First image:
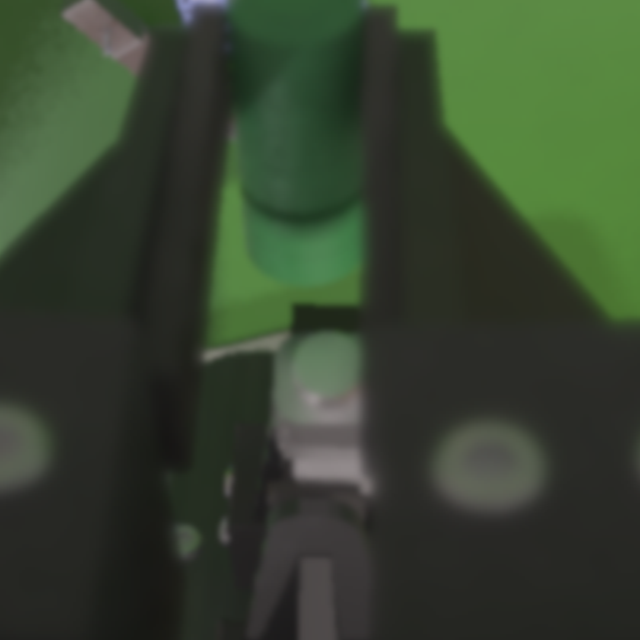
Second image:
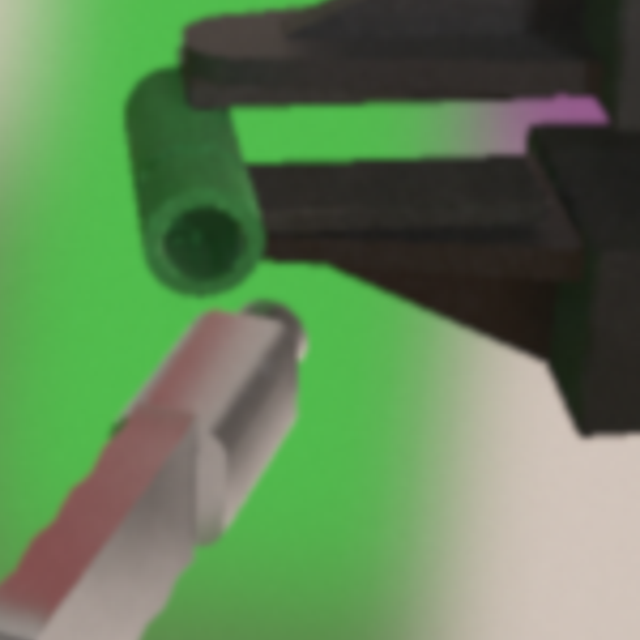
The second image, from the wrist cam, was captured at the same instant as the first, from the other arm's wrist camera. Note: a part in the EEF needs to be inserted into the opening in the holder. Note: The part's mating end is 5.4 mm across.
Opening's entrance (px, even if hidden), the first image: (306, 240)
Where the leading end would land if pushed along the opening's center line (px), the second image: (252, 259)
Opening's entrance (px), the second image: (203, 244)
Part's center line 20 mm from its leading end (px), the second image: (162, 488)
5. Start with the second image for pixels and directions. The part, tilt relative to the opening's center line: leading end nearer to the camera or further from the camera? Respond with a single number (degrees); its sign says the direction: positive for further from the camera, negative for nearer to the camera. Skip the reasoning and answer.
7
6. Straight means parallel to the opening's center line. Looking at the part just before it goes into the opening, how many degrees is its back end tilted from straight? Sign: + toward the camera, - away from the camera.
+7°
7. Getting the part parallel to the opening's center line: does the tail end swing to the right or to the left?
Right
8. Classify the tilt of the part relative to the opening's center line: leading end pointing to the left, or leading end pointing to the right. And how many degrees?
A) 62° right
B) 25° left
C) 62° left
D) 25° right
D
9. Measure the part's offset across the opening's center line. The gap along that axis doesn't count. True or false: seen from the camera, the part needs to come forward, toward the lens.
True
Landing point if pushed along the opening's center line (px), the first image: (324, 277)
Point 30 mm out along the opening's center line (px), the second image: (252, 483)
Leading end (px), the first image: (328, 364)
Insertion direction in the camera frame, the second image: [0.00, -0.39, 0.92]
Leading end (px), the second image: (270, 333)
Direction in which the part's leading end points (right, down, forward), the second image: [0.43, -0.35, 0.83]
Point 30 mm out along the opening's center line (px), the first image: (318, 464)
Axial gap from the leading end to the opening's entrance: 10.4 mm
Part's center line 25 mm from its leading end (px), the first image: (334, 417)
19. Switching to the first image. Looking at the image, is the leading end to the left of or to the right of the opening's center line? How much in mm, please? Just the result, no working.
1.2 mm right
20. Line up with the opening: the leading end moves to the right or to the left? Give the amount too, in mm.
1.2 mm left
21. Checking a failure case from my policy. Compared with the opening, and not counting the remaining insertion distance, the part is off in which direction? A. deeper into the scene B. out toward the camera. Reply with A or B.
B
